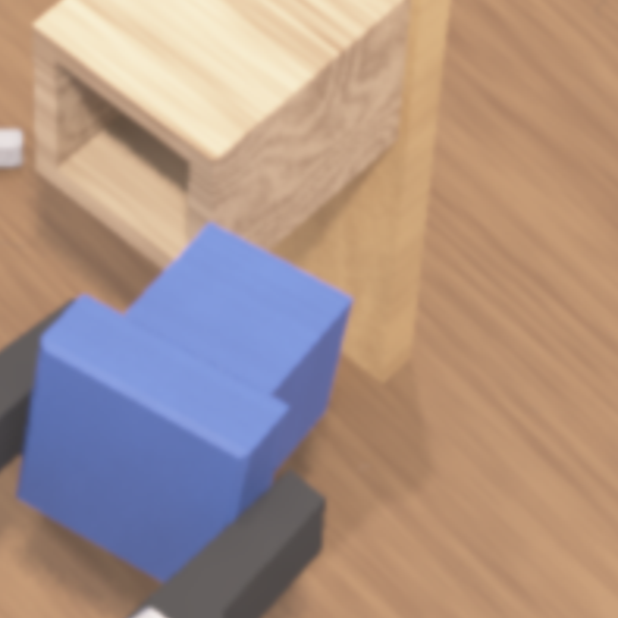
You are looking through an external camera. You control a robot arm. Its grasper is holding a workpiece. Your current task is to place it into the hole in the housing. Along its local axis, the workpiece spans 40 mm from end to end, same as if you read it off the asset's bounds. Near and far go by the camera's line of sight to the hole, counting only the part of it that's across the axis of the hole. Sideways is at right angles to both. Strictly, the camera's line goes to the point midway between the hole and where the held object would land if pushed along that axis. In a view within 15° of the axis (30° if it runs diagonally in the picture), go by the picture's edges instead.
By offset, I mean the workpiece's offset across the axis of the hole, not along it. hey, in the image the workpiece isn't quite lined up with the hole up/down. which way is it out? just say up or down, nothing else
down
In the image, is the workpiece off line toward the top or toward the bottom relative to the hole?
Toward the bottom
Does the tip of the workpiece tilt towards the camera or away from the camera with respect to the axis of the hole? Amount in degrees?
15° away
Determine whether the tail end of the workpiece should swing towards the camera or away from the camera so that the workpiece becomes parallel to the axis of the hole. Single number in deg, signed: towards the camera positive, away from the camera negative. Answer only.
-15
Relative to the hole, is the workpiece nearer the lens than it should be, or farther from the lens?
Nearer
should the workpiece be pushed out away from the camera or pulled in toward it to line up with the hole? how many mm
pushed out away from the camera, 16.5 mm
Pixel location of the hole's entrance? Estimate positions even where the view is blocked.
(121, 165)
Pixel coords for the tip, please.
(268, 317)
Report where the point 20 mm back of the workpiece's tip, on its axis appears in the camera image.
(198, 396)
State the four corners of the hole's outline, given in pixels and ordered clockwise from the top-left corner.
(55, 60), (189, 162), (186, 269), (56, 168)
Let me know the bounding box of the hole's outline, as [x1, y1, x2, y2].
[55, 60, 189, 269]
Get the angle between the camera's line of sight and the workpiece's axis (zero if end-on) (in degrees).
49
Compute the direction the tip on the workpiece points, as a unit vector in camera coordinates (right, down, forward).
[0.56, -0.54, 0.63]
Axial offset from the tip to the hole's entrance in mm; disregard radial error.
5.9 mm
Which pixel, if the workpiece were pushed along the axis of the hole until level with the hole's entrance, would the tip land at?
(295, 293)
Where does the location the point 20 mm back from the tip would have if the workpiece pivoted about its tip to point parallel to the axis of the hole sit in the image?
(175, 399)
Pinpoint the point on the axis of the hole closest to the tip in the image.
(94, 188)
